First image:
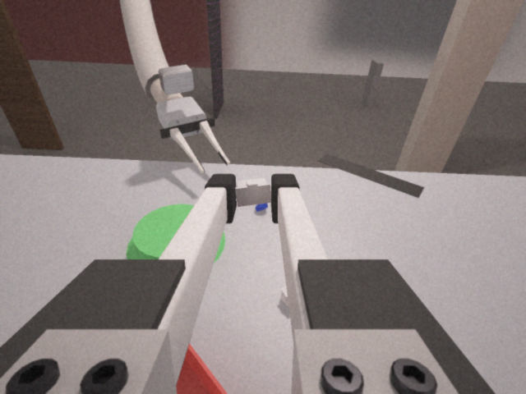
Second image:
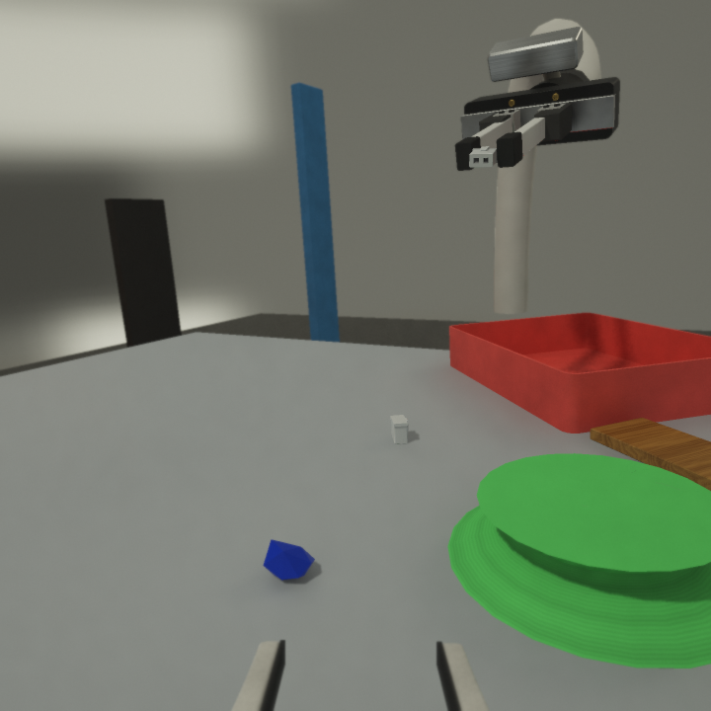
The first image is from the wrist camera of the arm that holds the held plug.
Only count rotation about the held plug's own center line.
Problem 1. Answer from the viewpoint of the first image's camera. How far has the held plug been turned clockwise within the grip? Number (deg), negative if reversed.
-5.2

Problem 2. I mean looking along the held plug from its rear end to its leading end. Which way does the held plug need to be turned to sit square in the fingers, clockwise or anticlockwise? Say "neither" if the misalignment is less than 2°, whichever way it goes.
Clockwise

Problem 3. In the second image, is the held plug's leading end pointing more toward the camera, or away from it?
Toward
